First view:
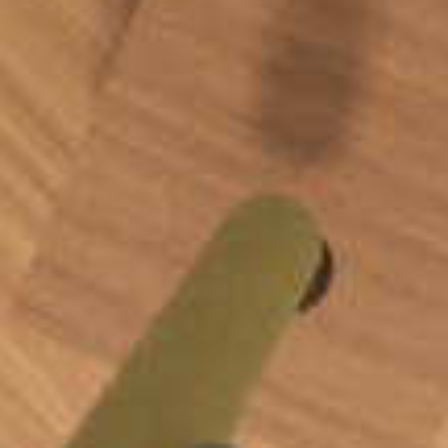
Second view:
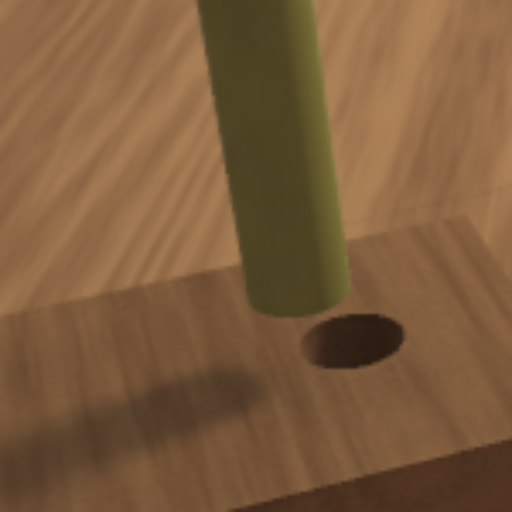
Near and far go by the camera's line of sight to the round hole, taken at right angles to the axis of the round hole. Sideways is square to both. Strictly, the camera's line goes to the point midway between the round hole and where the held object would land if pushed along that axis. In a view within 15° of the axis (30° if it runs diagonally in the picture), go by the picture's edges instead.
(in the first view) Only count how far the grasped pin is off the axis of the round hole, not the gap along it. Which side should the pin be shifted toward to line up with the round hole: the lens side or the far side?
the far side
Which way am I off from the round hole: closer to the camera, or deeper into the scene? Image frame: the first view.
Closer to the camera.
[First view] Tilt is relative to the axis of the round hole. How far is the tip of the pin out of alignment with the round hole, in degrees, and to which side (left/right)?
1.9 degrees, right
